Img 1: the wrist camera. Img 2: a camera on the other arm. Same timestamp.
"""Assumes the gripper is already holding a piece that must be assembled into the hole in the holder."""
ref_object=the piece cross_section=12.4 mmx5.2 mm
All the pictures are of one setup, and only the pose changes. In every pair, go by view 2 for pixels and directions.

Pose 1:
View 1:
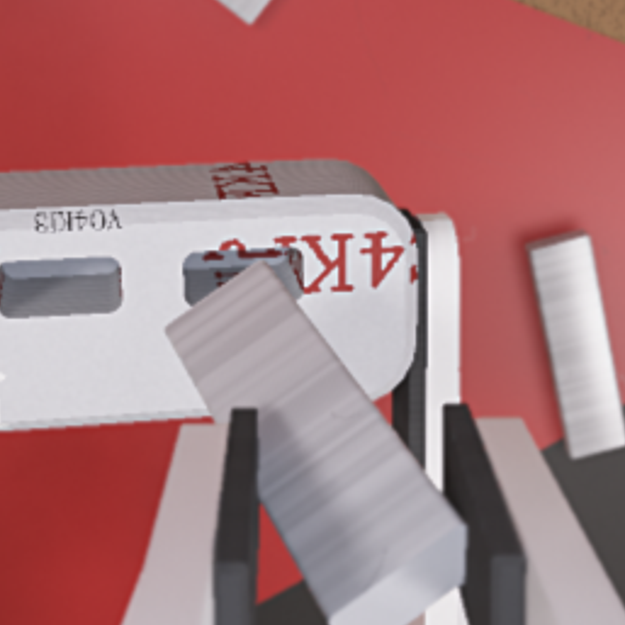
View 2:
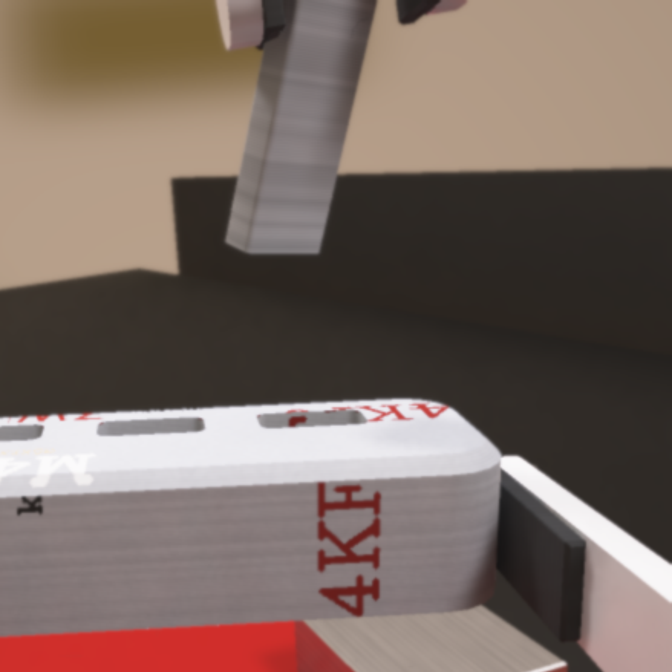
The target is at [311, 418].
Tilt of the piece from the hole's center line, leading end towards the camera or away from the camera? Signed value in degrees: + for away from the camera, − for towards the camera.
7
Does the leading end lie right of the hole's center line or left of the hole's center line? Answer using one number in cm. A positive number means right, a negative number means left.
-0.5
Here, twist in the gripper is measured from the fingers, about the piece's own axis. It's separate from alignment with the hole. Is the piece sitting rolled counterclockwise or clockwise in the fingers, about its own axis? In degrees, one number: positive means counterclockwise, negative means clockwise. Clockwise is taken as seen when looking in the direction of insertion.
29
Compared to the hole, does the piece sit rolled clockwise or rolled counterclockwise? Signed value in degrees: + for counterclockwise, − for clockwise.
31
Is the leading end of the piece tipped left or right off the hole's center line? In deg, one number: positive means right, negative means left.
-13
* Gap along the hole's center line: 2.2 cm

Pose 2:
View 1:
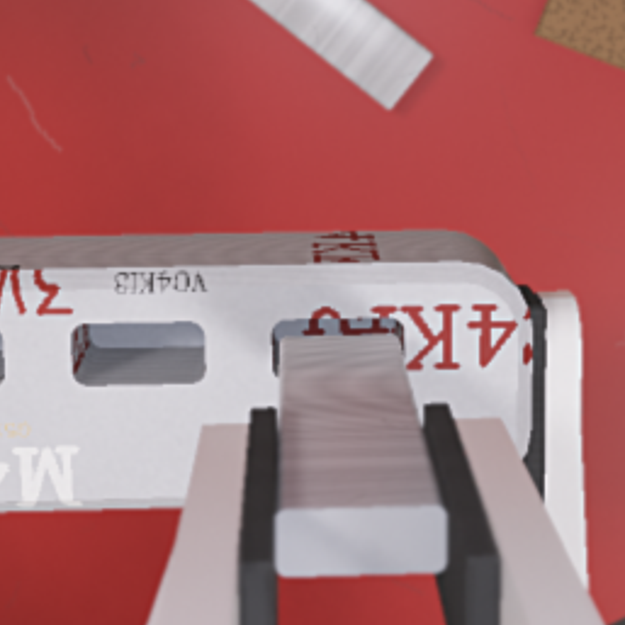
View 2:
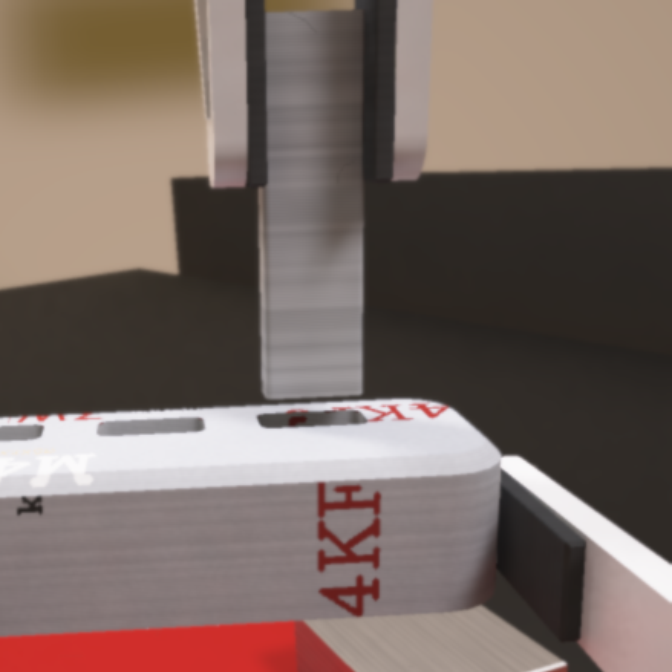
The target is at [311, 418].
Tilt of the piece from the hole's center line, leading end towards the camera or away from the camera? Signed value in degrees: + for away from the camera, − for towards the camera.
0
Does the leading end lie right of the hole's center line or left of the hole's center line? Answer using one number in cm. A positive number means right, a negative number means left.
0.0
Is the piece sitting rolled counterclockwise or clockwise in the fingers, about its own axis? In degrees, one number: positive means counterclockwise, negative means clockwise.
0
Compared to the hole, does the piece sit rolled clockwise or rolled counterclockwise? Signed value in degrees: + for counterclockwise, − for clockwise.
0
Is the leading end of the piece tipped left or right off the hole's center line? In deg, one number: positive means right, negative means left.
0
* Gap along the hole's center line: 0.4 cm

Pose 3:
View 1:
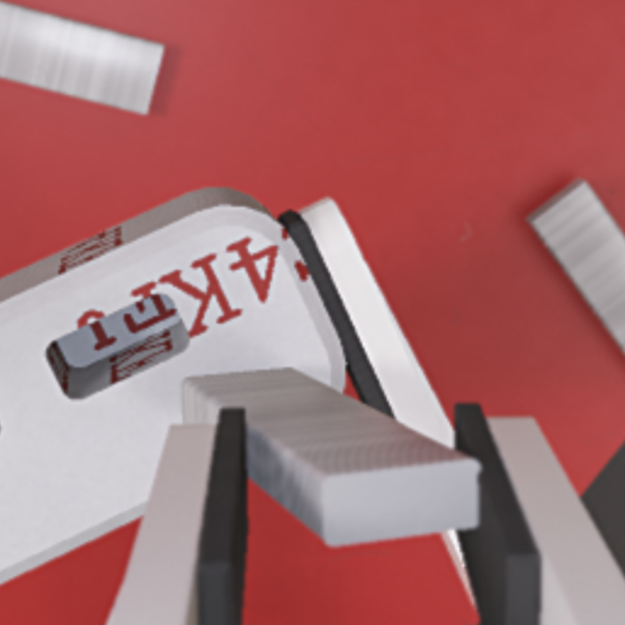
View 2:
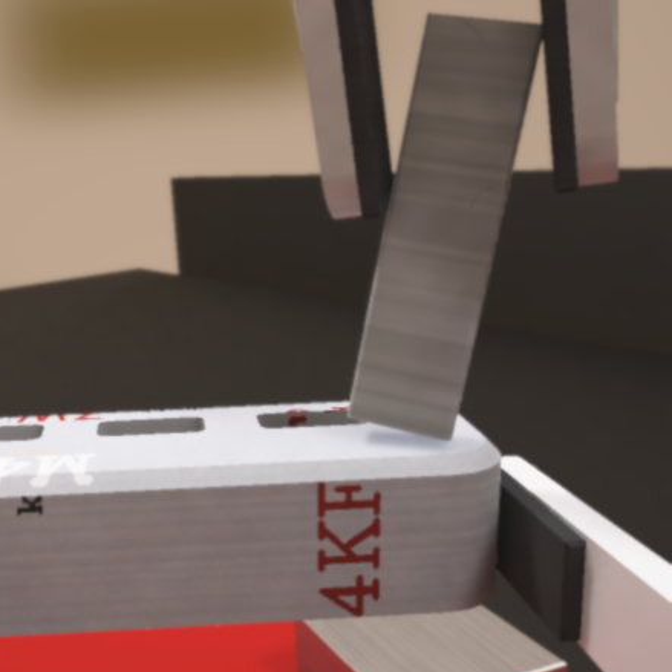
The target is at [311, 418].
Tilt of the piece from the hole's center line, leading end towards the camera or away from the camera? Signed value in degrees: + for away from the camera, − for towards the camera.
-2
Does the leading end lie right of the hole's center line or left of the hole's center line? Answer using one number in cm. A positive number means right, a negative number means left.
1.1
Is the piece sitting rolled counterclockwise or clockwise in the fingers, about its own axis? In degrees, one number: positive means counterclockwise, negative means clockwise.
1
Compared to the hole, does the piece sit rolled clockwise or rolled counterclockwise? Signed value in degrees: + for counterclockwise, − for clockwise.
-23
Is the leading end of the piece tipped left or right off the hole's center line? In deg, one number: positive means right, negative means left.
-10
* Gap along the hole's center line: 0.2 cm
